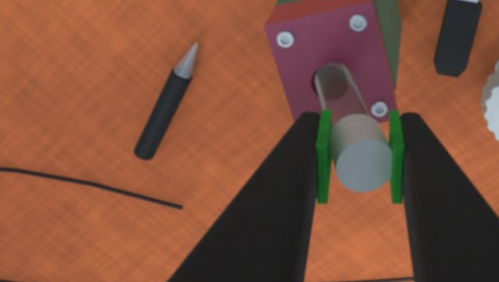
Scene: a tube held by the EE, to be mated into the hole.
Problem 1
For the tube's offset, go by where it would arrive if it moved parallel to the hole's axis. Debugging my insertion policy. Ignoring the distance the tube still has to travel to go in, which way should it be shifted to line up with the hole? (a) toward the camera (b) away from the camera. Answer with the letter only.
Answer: b
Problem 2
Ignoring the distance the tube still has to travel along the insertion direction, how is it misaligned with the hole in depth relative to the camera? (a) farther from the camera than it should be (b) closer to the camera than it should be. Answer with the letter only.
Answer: b
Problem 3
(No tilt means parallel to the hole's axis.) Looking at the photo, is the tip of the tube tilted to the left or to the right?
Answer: To the left.
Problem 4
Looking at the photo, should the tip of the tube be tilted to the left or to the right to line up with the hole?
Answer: To the right.
